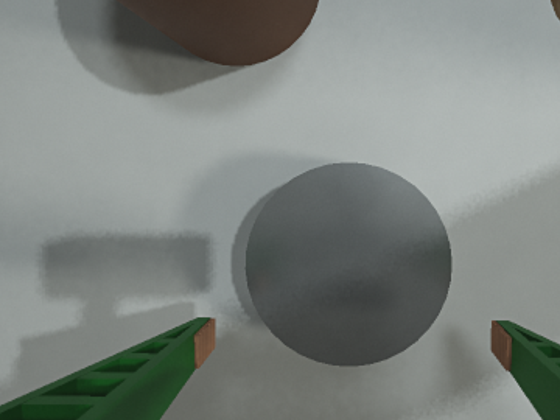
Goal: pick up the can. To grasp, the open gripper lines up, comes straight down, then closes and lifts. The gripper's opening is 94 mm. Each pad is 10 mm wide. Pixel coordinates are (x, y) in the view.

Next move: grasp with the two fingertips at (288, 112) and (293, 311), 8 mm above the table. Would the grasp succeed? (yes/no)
no
